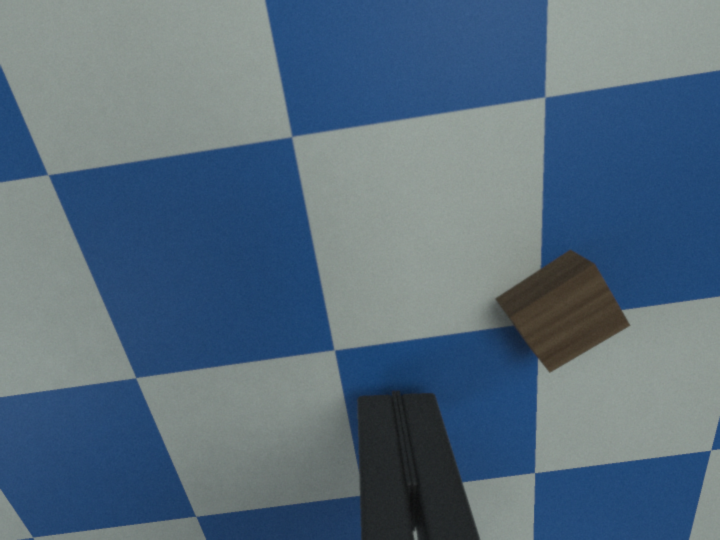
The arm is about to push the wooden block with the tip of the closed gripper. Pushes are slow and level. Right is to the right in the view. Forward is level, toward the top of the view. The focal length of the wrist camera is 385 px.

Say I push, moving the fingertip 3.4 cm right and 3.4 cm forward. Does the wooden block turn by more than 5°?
Yes.
